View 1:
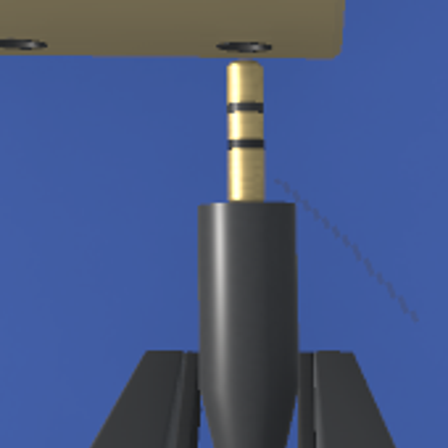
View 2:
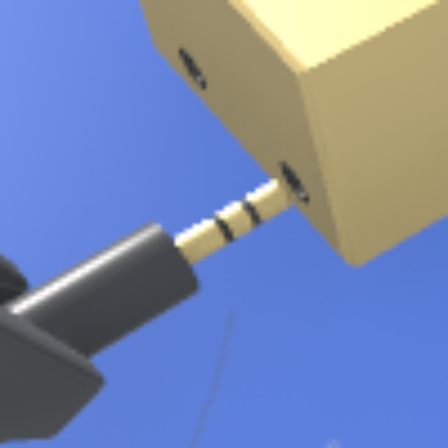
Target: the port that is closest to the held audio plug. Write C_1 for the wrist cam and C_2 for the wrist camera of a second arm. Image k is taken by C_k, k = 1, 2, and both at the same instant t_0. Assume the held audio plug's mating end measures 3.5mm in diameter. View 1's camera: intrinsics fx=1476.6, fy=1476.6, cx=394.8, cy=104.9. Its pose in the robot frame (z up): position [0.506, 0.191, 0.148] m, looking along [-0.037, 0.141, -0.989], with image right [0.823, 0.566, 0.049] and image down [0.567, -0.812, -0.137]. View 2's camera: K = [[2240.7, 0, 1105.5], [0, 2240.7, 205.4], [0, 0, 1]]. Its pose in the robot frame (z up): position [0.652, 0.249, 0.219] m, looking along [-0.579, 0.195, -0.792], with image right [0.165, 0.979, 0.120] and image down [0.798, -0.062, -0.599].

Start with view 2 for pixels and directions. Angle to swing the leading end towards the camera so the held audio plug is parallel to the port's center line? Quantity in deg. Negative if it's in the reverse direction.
1.2

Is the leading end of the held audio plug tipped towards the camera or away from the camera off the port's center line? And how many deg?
away, 1.2 degrees

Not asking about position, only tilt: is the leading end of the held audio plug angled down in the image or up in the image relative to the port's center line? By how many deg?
up, 1.4 degrees

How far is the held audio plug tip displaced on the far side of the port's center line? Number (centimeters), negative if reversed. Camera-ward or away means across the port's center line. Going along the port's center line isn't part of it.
0.05

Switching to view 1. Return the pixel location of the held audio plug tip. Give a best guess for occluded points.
(244, 61)

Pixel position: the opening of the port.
(244, 46)

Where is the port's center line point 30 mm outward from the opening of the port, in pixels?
(238, 360)

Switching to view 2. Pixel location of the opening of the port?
(294, 182)

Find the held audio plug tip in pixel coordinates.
(284, 191)

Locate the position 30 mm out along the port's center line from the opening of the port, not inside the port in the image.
(46, 320)

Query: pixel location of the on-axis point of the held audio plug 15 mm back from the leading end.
(166, 261)

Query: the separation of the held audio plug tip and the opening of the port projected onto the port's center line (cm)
0.14 cm

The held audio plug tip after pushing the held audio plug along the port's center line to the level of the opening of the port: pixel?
(295, 185)

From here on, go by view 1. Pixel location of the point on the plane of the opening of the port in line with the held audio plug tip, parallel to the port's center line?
(245, 48)

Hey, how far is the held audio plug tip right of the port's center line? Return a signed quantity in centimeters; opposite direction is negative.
0.00
